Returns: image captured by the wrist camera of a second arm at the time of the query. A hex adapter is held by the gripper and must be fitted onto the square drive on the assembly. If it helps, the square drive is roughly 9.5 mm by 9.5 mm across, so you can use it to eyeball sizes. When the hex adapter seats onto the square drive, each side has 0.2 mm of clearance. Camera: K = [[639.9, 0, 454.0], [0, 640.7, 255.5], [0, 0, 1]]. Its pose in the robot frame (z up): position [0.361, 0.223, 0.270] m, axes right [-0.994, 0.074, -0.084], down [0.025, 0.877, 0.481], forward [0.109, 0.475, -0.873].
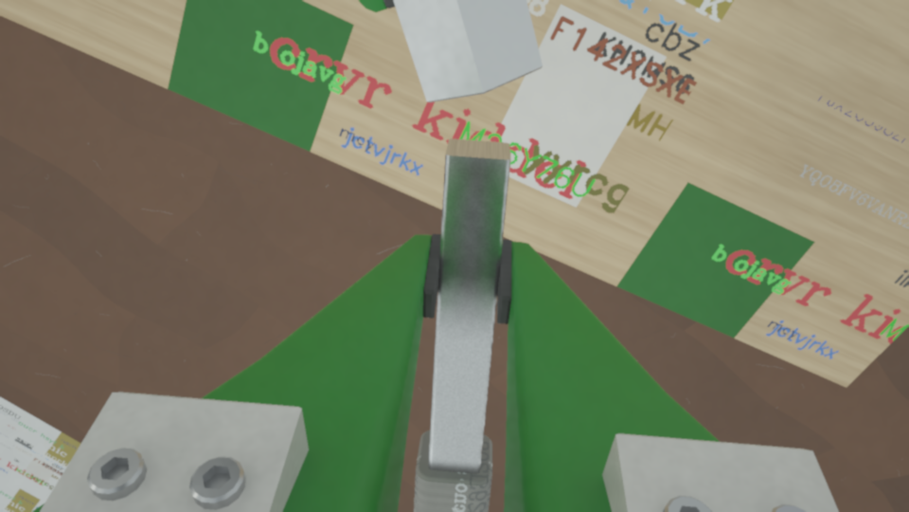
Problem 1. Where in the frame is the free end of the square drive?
(478,148)

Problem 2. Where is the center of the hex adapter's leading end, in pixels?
(484,78)

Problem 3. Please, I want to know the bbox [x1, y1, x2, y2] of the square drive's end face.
[445, 138, 511, 160]

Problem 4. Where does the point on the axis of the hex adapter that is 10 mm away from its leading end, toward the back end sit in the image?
(465,12)

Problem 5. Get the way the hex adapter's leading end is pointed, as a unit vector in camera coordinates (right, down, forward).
[0.30, 0.85, 0.42]

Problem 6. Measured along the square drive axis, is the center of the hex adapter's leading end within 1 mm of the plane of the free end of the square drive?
no

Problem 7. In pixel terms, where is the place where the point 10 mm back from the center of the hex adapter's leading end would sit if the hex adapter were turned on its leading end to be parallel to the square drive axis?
(489,9)

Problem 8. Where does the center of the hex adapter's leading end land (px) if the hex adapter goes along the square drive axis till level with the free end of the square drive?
(480,137)

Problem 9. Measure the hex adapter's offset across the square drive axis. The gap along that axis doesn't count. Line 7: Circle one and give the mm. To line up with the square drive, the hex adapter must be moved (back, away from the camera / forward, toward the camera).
Forward, toward the camera, 7.1 mm

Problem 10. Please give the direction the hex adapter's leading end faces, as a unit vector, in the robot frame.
[-0.23, 0.97, 0.01]

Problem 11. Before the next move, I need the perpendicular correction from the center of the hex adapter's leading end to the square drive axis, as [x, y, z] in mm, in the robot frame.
[-0.2, -0.5, 7.1]

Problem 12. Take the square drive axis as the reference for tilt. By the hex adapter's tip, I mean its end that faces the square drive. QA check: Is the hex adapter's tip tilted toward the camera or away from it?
The tip is tilted 2.7° away from the camera.

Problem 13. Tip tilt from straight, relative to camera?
2.7° away from the camera.

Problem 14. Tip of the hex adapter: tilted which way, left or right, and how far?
20.7° to the right

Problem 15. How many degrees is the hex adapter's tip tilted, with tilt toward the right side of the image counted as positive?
20.7°

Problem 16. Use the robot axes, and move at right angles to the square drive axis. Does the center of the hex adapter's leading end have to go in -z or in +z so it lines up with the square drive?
+z

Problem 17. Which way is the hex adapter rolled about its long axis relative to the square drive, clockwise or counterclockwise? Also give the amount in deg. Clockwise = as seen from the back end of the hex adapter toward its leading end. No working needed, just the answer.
0.0°

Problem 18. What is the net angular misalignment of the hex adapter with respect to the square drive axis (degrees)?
20.9°
